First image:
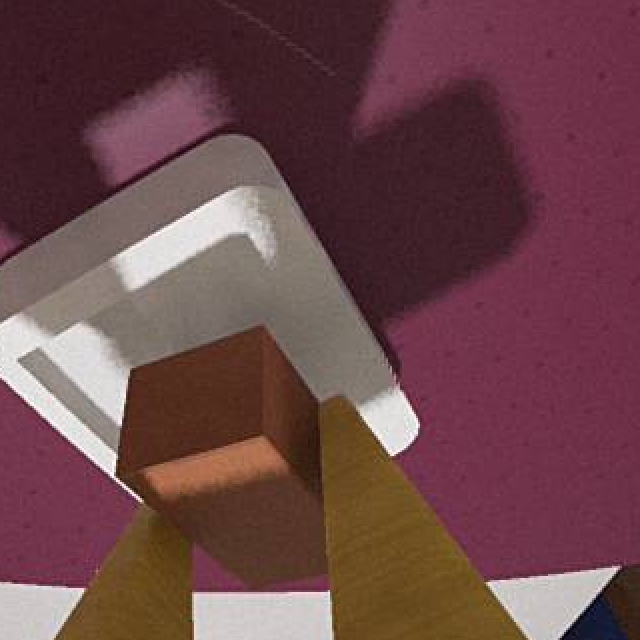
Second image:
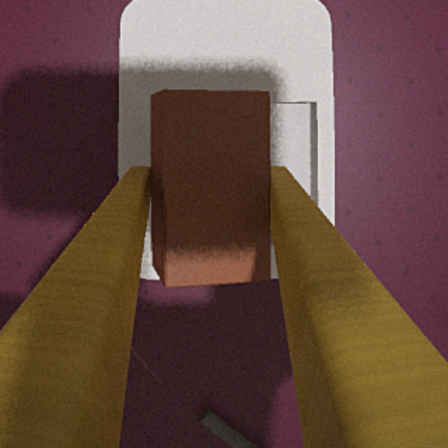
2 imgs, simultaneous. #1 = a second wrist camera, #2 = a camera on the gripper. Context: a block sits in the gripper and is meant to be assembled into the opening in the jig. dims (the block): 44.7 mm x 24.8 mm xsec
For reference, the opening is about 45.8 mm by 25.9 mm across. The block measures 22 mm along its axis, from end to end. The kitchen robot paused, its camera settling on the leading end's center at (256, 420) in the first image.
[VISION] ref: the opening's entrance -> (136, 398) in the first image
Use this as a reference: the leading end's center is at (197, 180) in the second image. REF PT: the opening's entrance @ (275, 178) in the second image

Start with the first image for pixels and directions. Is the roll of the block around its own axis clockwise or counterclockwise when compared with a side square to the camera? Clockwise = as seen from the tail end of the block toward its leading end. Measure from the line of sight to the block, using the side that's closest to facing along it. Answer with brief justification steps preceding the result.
Across its leading end, its midline runs from (199, 437) to (317, 402)
Square to the camera, that would run from (190, 419) to (323, 420)
So it's rolled about 27° counterclockwise
=> counterclockwise
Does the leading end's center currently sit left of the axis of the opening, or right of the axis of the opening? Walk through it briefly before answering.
Leading end at (256, 420), opening at (136, 398)
Gap along the axis ≈ 19.0 mm
Pushed straight in, it lands at (236, 351)
Its miss has a component of 108.3 px right
Scale that way ≈ 4.99 px/mm
Offset = 108.3 / 4.99 = 21.7 mm
=> right
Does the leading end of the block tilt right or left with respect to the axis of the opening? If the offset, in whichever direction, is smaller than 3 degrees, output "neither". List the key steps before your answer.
Leading end at (256, 420)
20 mm back along its center line: (256, 517)
If it were straight, that would be at (282, 507)
The difference has a component of 26.6 px left
At about 6.14 px/mm, that's 26.6 / 6.14 = 4.3 mm
Its tail end leans asin(4.3 / 20) = 12° that way, so its leading end points right
=> right
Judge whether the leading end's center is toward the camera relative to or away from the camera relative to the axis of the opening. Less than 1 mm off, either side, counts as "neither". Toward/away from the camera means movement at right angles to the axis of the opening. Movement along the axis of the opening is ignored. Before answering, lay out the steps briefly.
Leading end at (256, 420), opening at (136, 398)
Gap along the axis ≈ 19.0 mm
Pushed straight in, it lands at (236, 351)
Its miss has a component of 27.6 px toward the camera
Scale that way ≈ 3.61 px/mm
Offset = 27.6 / 3.61 = 7.6 mm
=> toward
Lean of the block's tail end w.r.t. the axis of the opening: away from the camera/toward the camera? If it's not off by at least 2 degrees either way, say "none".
away
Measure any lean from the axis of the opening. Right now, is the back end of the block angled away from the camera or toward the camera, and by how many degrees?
Away from the camera, 5 degrees
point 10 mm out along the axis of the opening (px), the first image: (140, 434)
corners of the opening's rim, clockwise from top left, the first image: (15, 359), (127, 296), (243, 431), (144, 480)
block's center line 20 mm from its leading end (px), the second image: (216, 188)
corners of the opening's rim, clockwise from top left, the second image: (231, 102), (317, 101), (317, 250), (232, 253)
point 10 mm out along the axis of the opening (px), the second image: (280, 181)
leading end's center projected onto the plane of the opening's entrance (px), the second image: (198, 174)
